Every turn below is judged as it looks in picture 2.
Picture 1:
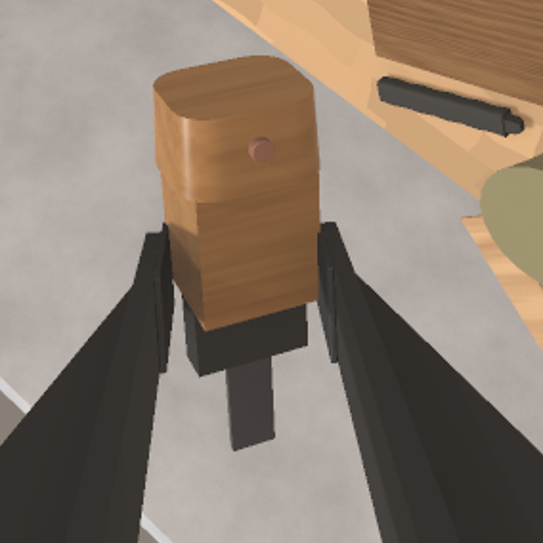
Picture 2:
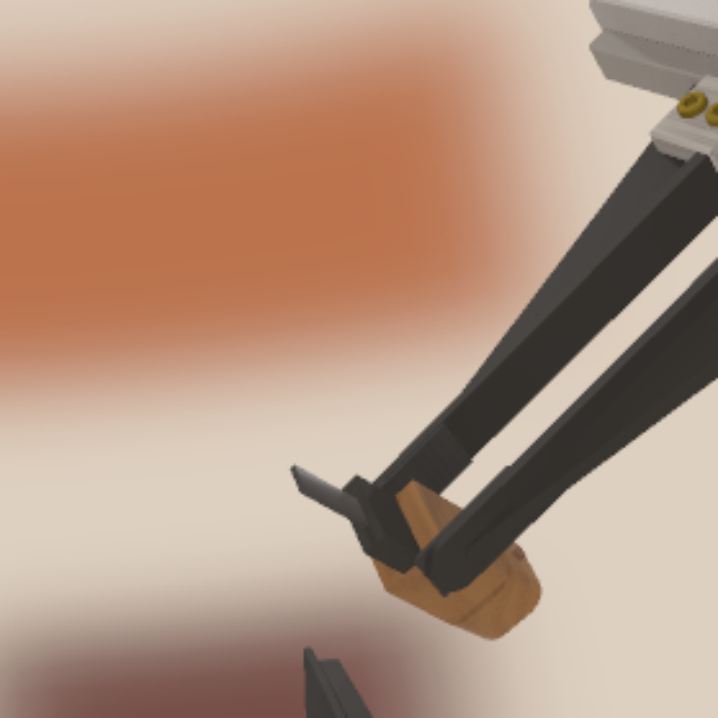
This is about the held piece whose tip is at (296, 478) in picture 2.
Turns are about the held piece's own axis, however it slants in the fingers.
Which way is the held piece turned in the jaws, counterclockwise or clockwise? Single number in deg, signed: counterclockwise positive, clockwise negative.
-19.8

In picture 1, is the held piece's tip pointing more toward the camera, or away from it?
Away

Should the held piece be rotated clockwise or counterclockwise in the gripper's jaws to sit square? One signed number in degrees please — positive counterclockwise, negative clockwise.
19.8
